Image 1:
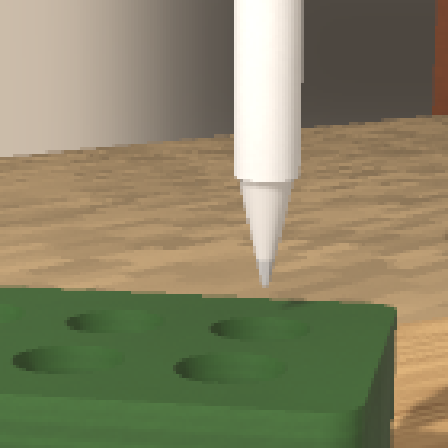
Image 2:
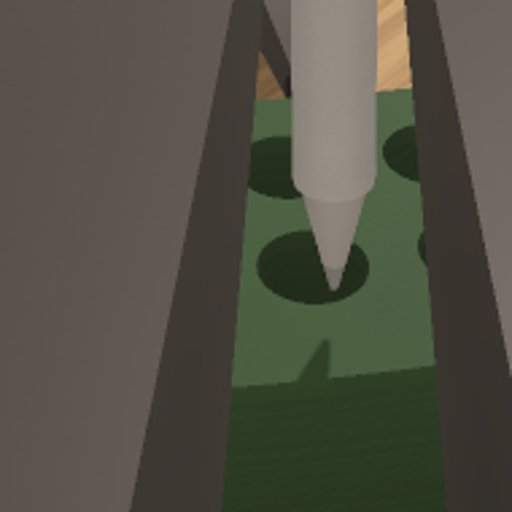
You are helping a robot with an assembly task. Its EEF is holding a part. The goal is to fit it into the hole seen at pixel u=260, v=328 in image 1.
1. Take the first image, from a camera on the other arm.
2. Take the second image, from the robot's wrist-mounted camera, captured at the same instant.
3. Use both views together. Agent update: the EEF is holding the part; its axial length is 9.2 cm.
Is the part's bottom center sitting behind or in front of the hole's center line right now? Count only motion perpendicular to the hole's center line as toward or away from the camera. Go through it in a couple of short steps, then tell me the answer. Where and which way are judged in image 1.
Image 1: bottom at x=265, y=285, hole at x=260, y=328
Image 2: bottom at x=334, y=287, hole at x=313, y=266
Let g be the gap along the axis, d the offset away from image 1's camera, and s the offset to the right in image 1
s ≈ 0.7 mm
In image 1 it looks 6.4 mm out along the axis: 0.97 g + 0.24 d = 6.4
In image 2 it looks -2.7 mm out along the axis: 0.73 g - 0.64 d - 0.26 s = -2.7
Solving: g = 4.4 mm, d = 8.9 mm
Final answer: Behind
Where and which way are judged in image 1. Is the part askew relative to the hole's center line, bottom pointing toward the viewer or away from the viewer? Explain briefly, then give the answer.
If it were straight, the part would be seen about 78° from end-on
It's seen about 72° from end-on
Its tail end leans 78 - 72 = 6° toward the viewer, so its bottom points away from the viewer
Final answer: Away
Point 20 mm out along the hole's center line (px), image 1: x=261, y=188
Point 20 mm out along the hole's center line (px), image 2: x=318, y=149
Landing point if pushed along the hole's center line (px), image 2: x=332, y=312
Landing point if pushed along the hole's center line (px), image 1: x=265, y=314
